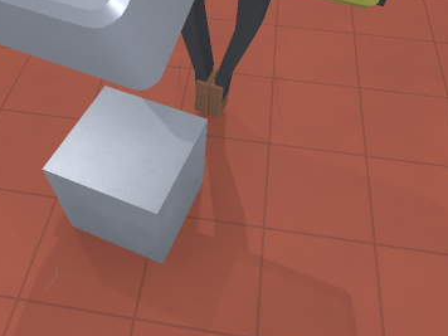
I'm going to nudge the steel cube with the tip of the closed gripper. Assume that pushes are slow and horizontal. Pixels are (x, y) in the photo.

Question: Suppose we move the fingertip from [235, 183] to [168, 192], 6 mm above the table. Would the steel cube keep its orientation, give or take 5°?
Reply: No
